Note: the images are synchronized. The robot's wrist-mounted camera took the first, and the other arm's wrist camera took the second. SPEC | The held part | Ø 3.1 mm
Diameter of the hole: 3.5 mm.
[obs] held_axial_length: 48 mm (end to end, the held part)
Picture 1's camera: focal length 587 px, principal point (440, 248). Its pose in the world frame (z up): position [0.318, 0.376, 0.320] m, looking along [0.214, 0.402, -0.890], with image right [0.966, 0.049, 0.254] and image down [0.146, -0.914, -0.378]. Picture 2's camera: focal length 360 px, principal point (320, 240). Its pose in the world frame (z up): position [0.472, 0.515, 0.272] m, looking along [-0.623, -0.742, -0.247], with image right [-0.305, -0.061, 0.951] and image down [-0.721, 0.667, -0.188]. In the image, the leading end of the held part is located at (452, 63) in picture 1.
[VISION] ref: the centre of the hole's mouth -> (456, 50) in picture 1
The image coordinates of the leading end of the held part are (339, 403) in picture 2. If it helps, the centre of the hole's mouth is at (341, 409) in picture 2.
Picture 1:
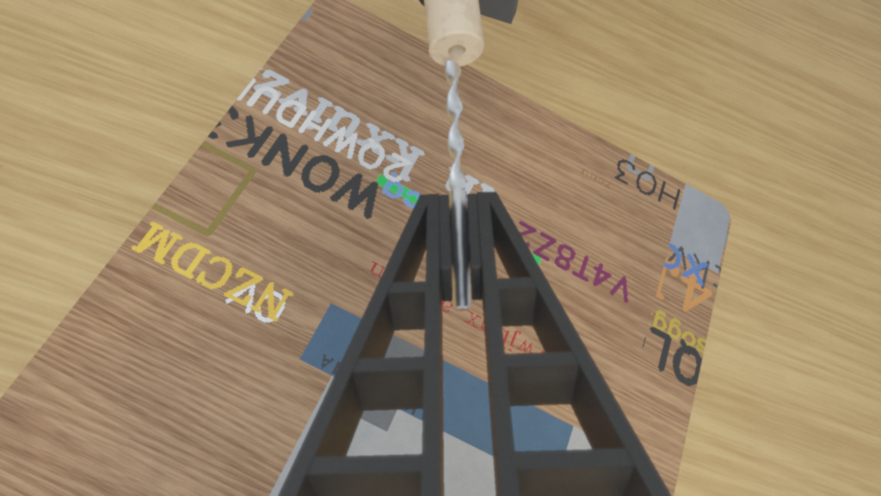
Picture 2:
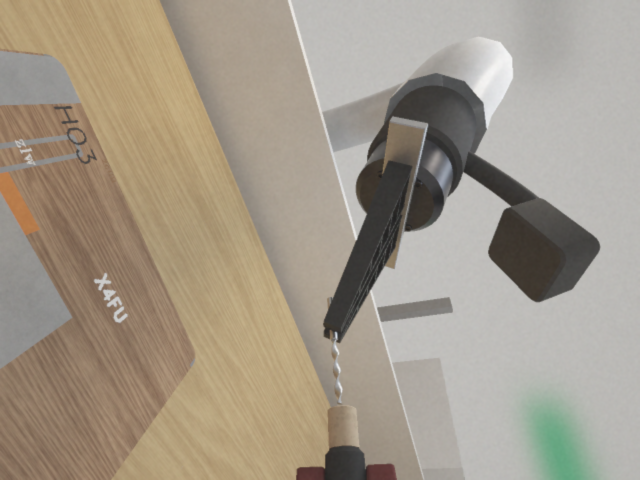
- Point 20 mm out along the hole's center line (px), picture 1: (467, 142)
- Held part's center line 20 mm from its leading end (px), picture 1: (456, 157)
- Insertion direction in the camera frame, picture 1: [-0.08, -0.94, 0.33]
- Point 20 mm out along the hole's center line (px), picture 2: (338, 357)
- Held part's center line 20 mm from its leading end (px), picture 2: (335, 354)
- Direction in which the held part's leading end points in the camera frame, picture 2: [0.05, 0.72, -0.69]
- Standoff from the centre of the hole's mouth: 2.3 mm
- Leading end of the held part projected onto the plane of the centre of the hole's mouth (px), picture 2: (339, 410)
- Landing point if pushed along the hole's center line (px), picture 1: (451, 53)

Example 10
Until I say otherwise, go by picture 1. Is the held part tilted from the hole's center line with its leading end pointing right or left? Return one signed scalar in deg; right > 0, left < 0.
3

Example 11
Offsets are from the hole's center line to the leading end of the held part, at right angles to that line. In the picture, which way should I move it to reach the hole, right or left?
right

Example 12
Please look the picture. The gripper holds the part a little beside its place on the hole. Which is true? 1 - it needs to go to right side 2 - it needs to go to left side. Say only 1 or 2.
1

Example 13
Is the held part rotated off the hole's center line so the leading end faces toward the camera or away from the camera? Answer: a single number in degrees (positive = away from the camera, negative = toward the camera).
-2

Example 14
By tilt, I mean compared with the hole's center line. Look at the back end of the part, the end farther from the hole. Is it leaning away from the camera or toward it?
Away

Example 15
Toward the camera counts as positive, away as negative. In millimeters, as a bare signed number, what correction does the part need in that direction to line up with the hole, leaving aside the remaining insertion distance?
0.6

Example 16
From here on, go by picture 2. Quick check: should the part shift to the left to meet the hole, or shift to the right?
It should shift to the right.

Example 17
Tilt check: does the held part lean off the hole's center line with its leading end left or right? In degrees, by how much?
Right, 2 degrees

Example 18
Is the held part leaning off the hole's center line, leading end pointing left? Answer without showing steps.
No
